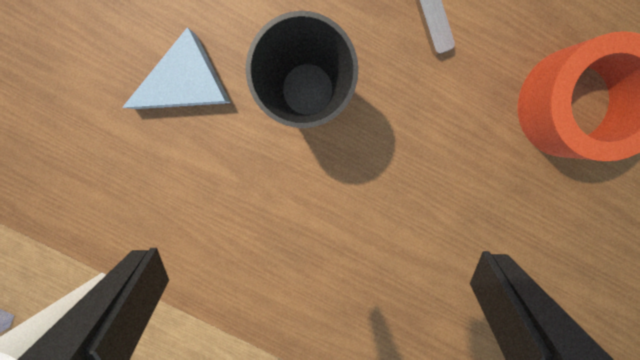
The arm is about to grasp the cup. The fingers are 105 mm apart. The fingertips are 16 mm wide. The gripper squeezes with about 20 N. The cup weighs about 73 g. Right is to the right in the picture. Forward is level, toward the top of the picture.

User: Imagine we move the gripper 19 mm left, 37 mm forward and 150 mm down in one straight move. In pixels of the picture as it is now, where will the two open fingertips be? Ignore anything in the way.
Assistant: (230, 142) and (362, 144)

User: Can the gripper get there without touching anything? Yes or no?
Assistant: Yes

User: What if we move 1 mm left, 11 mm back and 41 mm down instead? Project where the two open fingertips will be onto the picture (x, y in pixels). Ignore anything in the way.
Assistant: (206, 251) and (428, 253)
